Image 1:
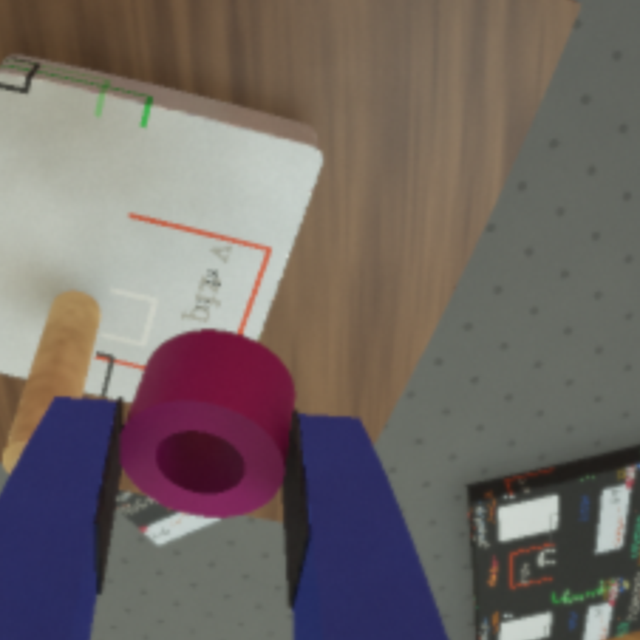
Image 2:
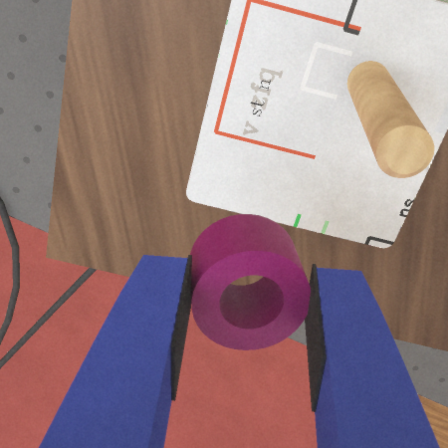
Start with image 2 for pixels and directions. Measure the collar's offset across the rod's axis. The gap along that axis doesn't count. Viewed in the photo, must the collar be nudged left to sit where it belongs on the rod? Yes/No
No
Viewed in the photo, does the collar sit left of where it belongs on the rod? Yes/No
Yes
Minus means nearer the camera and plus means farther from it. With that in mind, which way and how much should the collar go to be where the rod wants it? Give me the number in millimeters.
-13.6 mm
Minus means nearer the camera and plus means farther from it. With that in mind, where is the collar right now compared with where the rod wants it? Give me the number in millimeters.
+13.6 mm
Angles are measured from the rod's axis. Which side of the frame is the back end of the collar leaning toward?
Right
